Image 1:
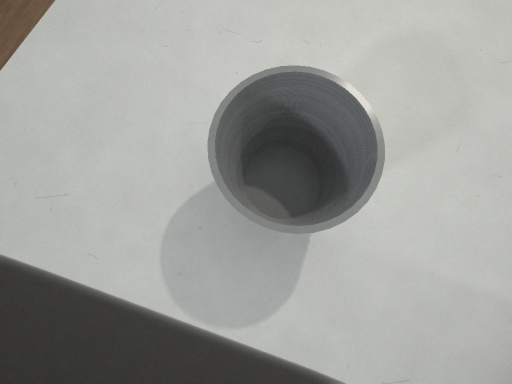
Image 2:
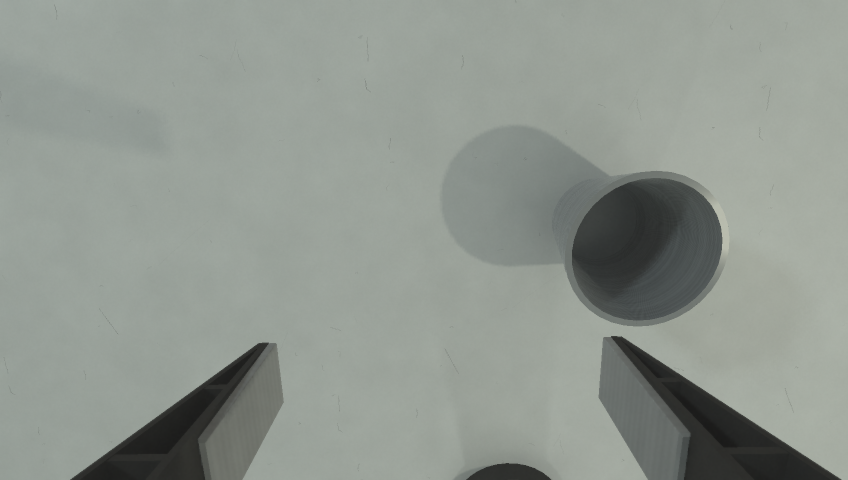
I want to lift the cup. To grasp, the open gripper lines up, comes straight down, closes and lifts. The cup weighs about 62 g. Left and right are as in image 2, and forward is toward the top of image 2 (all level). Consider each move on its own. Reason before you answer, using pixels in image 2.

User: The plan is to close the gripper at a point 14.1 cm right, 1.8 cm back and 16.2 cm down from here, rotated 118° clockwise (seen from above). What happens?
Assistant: Open fingertips: [628, 316] and [705, 199]
Their height above the table: 3.6 cm
Way in: clear.
The fingers overlap it by 4.0 cm from their tips.
They meet a corner or a slope.
That's too steep for friction to hold.
Answer: It slips out as the fingers close.

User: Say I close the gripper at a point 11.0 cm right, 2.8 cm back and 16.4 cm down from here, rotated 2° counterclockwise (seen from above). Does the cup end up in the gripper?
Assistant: Open fingertips: [544, 277] and [680, 270]
Their height above the table: 3.3 cm
Way in: clear.
The fingers overlap it by 4.3 cm from their tips.
Width at the pads: 7.2 cm
Once gripped, the pads press on it about 15° from head-on.
Weight: about 62 g
Center of mass: [615, 233], 2.8 cm horizontally from the middle of where it's gripped
The pads can hold that.
Answer: Yes

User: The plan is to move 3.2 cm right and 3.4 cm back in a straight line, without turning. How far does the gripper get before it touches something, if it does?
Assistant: Path of the gripper's tip: [439, 370] to [551, 479]
Height above the table: 19.8 cm to 19.8 cm
Nothing is in the way.
Answer: All the way

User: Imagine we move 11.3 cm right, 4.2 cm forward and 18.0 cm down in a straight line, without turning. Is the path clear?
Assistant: Path of the gripper's tip: [439, 370] to [618, 158]
Height above the table: 19.8 cm to 1.8 cm
After 14.7 cm, a finger hits the cup at [678, 175].
Answer: No
